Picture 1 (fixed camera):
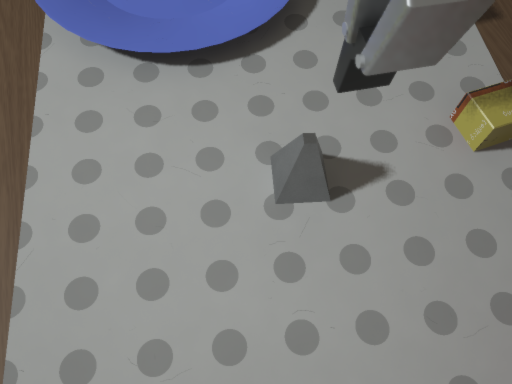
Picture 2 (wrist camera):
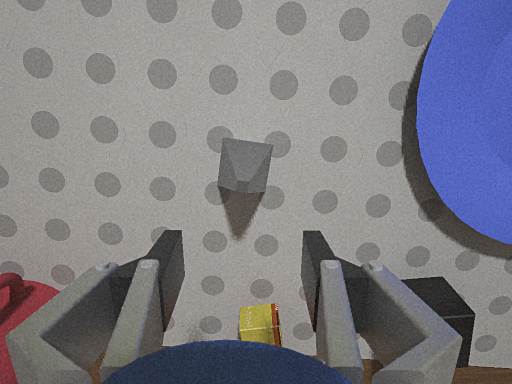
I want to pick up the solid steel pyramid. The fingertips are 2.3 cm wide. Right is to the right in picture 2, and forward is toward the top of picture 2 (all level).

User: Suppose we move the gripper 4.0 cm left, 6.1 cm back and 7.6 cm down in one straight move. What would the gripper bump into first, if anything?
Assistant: Nothing

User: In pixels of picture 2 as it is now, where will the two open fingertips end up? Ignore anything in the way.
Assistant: (152, 274) and (226, 275)

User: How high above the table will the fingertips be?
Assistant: 5.2 cm

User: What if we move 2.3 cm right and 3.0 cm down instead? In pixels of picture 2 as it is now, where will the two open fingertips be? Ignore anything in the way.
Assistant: (238, 224) and (338, 224)

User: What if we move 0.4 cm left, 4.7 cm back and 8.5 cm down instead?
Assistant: (205, 250) and (278, 251)

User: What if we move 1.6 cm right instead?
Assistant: (219, 254) and (338, 254)

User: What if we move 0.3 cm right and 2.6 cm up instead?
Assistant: (177, 290) and (318, 290)

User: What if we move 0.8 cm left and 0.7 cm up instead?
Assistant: (160, 262) and (284, 263)

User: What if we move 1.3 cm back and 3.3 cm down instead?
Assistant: (197, 243) and (292, 243)

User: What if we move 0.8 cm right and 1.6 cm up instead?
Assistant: (196, 274) and (328, 275)

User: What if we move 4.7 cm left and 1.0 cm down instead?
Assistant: (84, 243) and (196, 243)
